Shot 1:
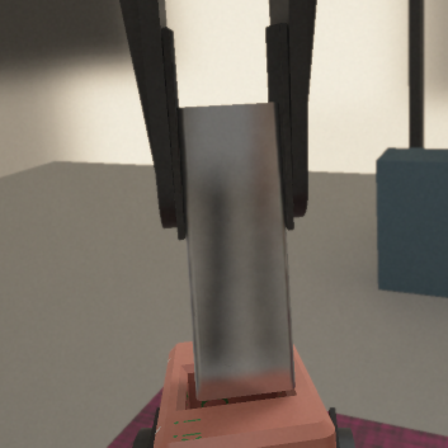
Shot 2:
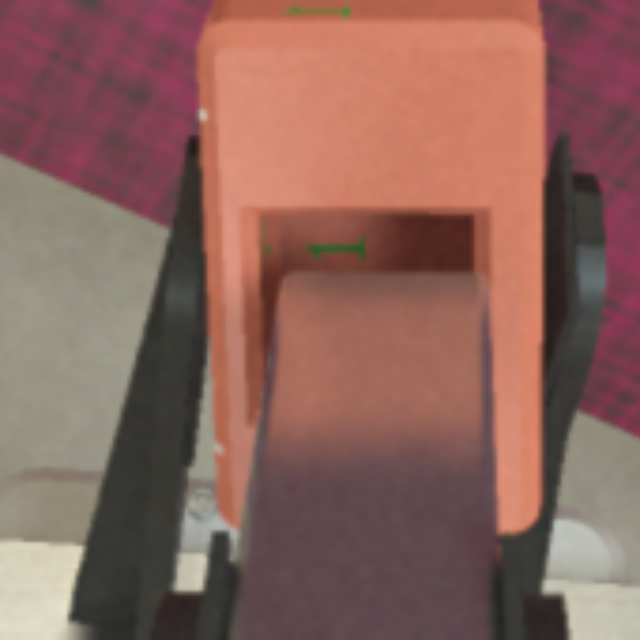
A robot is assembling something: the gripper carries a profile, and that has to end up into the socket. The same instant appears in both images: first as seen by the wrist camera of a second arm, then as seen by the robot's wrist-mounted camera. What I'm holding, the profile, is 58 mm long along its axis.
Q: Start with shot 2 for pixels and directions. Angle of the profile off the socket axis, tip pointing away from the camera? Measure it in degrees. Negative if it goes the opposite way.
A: -3

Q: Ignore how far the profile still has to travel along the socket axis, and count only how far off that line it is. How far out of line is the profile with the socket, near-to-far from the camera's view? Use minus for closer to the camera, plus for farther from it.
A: +3 mm

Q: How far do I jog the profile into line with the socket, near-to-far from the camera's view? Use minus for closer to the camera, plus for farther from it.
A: -3 mm

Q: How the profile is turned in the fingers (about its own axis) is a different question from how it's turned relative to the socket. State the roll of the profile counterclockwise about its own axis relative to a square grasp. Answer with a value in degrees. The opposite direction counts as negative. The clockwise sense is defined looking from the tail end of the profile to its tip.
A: 0

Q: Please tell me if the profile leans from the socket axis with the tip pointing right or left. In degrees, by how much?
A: 0°

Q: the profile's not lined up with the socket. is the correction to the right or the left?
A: to the left

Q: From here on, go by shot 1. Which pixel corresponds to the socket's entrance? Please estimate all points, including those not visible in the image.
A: (233, 378)

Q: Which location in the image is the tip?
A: (243, 373)

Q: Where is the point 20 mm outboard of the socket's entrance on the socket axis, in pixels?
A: (227, 288)

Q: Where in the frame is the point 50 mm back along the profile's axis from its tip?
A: (228, 142)

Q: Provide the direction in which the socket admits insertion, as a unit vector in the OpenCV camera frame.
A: [0.07, 1.00, 0.00]

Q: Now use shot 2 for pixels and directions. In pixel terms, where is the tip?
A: (386, 361)

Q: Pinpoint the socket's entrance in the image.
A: (366, 319)

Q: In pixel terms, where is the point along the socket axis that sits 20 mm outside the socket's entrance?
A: (354, 452)

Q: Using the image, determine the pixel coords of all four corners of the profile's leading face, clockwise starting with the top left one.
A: (280, 271), (490, 272), (489, 447), (287, 447)

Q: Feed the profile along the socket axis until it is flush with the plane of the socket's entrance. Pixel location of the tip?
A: (387, 348)

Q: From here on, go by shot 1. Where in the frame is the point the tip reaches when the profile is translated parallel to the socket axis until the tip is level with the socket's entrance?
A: (243, 383)

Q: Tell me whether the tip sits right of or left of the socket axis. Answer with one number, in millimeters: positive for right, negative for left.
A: 2

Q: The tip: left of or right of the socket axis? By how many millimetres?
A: Right, 2 mm
